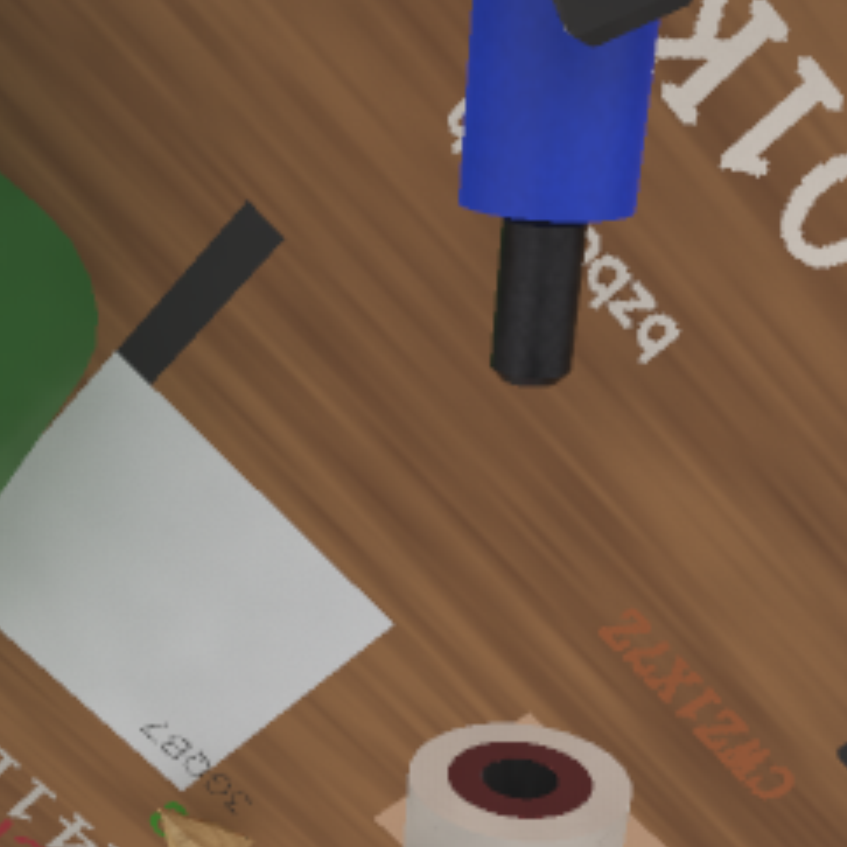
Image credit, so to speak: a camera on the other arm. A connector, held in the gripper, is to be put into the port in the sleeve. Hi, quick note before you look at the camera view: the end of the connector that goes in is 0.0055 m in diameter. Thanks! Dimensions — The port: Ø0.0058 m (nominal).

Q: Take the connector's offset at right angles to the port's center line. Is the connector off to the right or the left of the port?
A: It's off to the left.
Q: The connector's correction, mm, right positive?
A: 2.4 mm
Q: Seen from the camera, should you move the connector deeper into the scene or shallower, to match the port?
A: Shallower
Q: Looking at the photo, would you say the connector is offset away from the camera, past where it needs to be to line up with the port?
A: Yes
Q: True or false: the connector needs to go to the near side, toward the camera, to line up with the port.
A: True
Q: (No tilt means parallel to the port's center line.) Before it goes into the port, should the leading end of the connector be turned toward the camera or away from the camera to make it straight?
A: away
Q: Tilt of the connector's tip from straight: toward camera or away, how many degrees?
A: Toward, 2.1°
